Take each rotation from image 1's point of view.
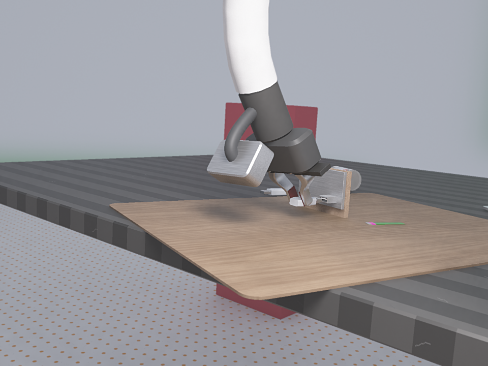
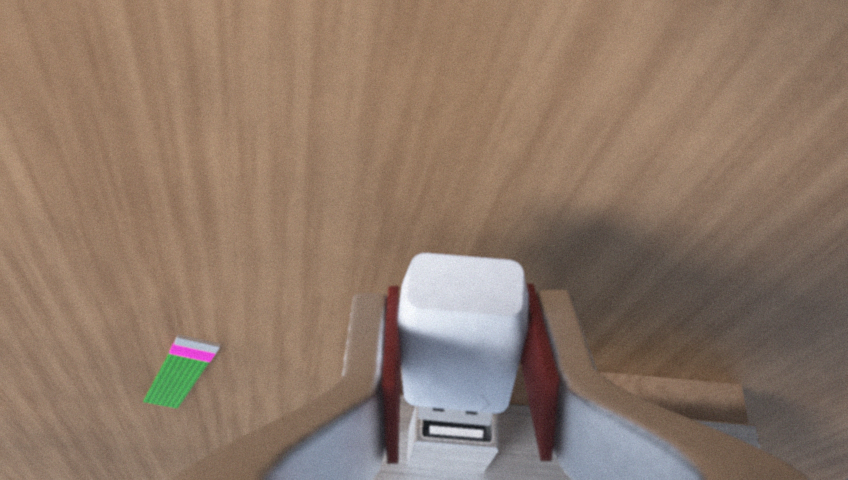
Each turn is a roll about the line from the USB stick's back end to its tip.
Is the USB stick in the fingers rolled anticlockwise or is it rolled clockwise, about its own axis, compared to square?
Clockwise
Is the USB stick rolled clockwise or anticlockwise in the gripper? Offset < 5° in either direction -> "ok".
Clockwise
